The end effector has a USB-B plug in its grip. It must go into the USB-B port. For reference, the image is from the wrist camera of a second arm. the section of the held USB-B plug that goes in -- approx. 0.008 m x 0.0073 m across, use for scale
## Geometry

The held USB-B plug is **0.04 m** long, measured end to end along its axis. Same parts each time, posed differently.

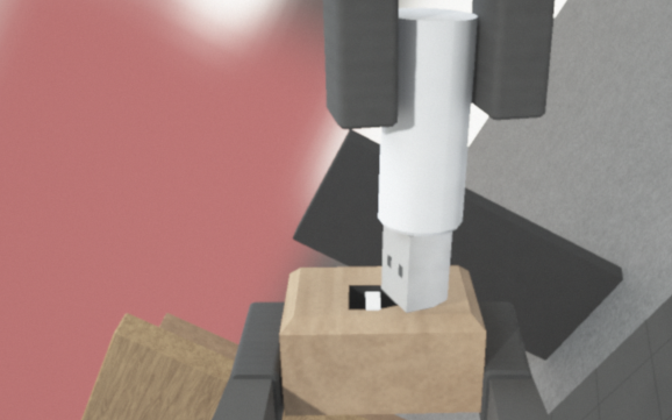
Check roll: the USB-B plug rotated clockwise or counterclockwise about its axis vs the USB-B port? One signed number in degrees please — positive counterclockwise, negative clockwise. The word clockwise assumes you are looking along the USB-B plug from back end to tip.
24
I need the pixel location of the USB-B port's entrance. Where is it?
x=373, y=297
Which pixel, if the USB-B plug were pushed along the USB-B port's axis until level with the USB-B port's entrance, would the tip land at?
x=415, y=319

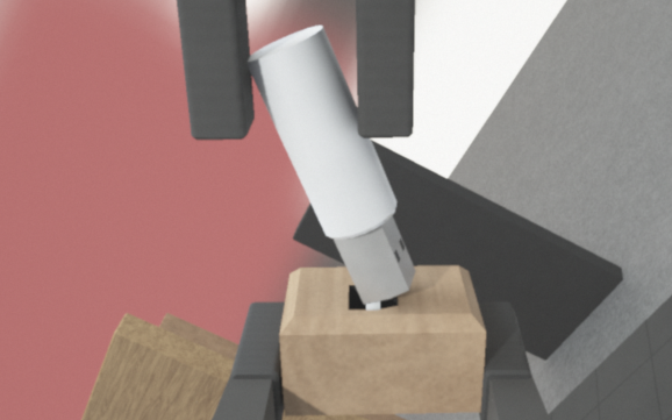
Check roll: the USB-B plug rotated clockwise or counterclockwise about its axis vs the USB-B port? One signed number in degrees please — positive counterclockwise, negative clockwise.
-15
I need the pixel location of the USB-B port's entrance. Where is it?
x=373, y=297
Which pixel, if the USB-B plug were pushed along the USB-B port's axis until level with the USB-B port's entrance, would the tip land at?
x=391, y=296

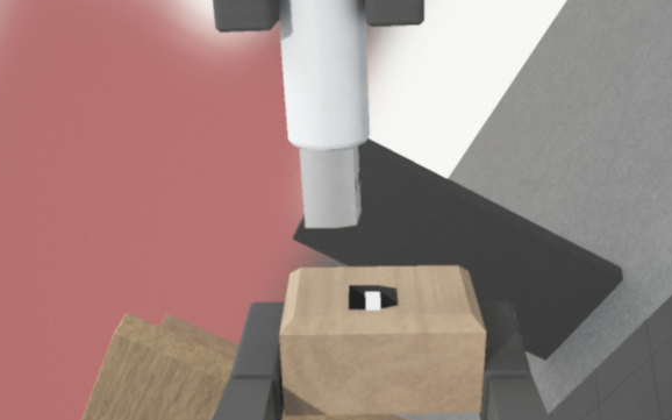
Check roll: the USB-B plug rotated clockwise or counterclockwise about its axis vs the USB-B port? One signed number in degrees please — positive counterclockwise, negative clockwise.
-6
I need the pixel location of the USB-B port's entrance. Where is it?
x=373, y=297
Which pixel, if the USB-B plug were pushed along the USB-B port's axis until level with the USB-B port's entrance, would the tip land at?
x=336, y=298

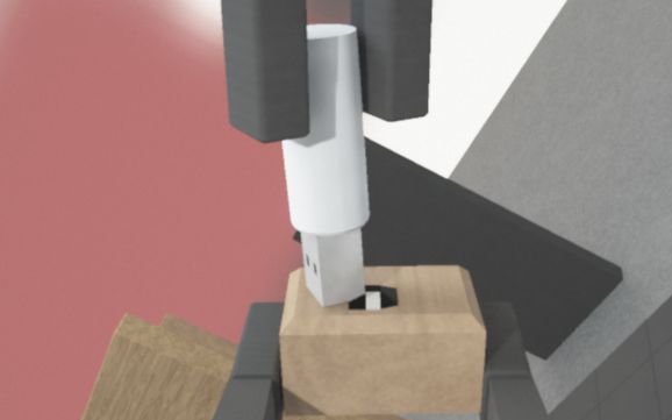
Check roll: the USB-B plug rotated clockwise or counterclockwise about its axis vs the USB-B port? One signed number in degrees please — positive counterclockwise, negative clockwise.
22
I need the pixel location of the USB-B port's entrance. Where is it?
x=373, y=297
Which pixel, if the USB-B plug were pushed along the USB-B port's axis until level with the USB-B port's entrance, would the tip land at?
x=336, y=294

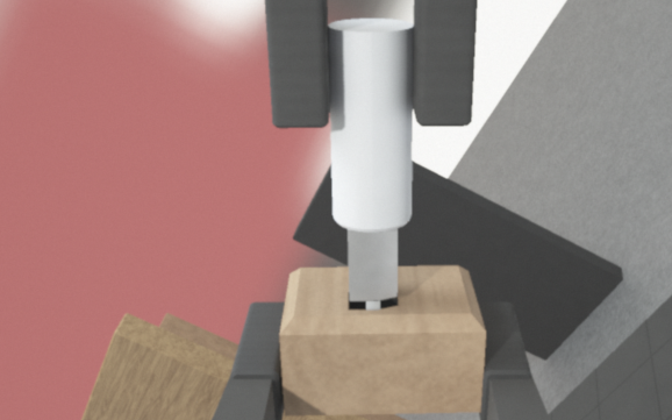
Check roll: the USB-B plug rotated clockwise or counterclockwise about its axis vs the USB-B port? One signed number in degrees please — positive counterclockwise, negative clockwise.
0
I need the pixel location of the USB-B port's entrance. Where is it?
x=373, y=297
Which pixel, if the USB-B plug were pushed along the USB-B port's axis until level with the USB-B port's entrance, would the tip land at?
x=373, y=297

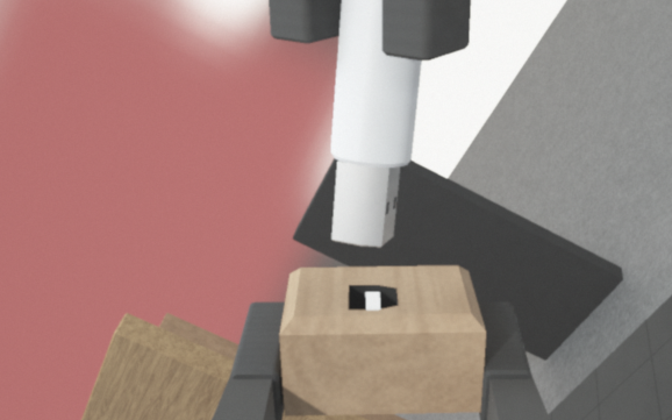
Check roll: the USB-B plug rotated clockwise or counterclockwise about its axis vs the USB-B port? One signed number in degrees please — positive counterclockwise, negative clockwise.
-20
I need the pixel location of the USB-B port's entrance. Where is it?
x=373, y=297
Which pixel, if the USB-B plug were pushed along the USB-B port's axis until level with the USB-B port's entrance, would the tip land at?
x=365, y=300

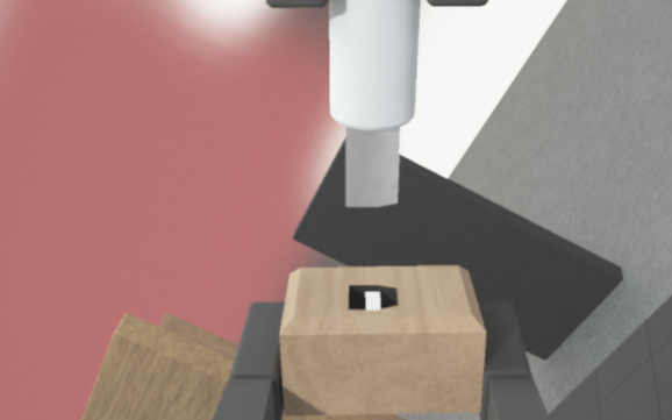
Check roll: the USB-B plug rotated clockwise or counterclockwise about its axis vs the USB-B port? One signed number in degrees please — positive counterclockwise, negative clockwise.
0
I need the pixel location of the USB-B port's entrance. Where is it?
x=373, y=297
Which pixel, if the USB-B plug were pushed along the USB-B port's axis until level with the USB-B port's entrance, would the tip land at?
x=372, y=302

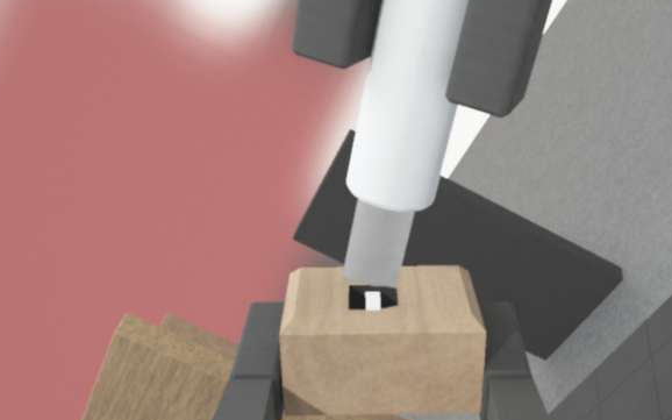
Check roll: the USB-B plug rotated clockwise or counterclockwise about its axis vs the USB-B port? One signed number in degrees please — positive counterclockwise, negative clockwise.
-8
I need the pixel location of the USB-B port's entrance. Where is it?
x=373, y=297
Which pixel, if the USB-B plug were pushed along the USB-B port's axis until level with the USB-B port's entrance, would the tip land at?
x=372, y=336
